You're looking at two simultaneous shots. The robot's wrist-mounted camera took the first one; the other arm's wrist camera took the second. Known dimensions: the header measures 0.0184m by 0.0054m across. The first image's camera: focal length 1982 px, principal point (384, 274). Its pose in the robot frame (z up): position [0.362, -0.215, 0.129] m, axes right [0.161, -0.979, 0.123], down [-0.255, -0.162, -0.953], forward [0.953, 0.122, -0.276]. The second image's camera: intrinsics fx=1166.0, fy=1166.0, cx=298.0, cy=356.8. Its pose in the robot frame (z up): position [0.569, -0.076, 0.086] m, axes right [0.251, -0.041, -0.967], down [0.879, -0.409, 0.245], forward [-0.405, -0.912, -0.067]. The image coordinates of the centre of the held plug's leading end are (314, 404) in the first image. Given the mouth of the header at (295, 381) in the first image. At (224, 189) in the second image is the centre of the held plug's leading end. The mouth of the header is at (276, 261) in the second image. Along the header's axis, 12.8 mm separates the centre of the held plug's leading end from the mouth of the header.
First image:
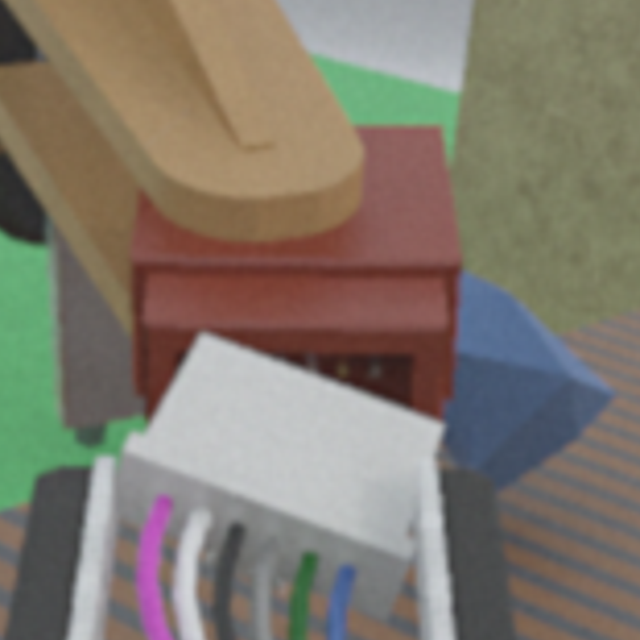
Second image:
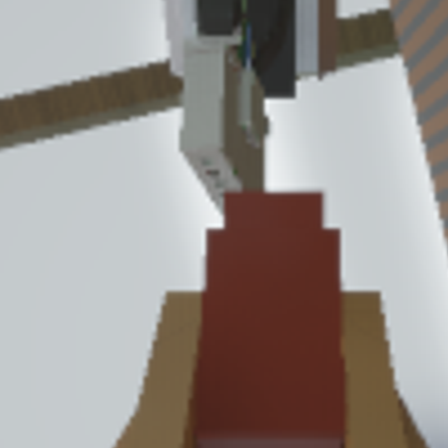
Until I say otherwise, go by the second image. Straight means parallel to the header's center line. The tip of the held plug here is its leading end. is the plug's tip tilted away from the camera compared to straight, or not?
yes
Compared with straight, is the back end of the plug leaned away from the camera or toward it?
Toward the camera
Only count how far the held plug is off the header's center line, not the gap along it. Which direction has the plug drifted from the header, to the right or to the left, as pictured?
It has drifted to the left.
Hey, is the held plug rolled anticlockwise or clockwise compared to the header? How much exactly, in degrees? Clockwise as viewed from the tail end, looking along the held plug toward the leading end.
clockwise, 14.4 deg
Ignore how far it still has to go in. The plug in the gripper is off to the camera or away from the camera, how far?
Away from the camera, 1.6 mm.
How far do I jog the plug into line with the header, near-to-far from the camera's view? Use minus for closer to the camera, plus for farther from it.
-1.6 mm
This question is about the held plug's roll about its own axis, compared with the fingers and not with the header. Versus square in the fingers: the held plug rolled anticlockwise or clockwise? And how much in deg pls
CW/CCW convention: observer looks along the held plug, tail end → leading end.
clockwise, 14.3 deg
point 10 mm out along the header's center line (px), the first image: (295, 456)
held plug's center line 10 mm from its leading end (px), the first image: (277, 487)
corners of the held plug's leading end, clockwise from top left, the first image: (203, 331), (444, 422), (424, 476), (187, 386)
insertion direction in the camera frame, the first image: [-0.04, -0.50, 0.86]
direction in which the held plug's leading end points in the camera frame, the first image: [0.22, -0.49, 0.84]
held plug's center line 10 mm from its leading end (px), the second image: (227, 118)
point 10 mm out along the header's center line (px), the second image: (277, 198)
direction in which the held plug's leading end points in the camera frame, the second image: [-0.01, 0.92, -0.38]
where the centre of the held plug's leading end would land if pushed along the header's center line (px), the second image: (219, 268)
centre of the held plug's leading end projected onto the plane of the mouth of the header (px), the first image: (313, 310)
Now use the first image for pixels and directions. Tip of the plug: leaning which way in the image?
Right
